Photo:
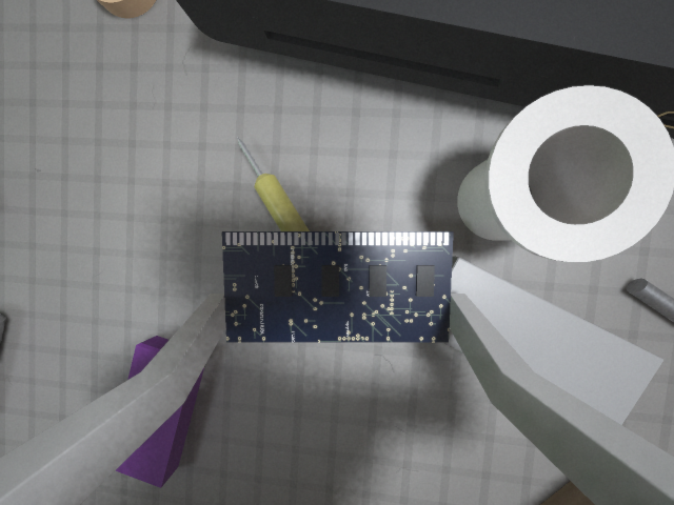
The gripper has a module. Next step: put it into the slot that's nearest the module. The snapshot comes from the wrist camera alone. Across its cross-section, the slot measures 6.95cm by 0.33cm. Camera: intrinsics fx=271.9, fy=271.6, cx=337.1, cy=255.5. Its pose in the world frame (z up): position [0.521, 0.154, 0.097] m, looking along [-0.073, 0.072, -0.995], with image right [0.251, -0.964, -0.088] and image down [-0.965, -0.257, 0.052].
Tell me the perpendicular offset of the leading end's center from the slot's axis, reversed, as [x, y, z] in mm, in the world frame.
[0.0, 1.1, -1.9]
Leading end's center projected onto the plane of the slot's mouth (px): (383, 54)
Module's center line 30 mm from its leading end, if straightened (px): (312, 327)
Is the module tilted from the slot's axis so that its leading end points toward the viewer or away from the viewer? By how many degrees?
Toward, 1°
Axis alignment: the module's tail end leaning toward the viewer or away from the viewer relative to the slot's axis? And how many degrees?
Away, 1°
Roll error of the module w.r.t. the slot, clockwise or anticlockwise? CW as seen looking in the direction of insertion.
Clockwise
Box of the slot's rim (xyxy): [263, 30, 503, 87]
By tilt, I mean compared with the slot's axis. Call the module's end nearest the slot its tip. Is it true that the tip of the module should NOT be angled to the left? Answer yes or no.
yes
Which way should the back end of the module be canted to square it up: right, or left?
It should be canted left.
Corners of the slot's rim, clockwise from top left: (263, 30), (503, 80), (497, 87), (267, 38)
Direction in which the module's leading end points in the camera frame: [0.00, -0.99, -0.10]
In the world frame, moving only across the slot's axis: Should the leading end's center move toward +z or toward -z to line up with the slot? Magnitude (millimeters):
-z, 2 mm
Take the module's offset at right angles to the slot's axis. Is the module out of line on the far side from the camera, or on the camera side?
On the camera side, 2 mm.
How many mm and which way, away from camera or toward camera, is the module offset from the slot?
2 mm toward the camera.
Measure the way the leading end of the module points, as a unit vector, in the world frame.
[0.97, 0.25, 0.05]
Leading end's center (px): (337, 231)
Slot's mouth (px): (379, 58)
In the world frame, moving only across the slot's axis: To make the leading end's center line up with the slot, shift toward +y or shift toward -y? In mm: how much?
+y, 1 mm
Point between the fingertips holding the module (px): (337, 306)
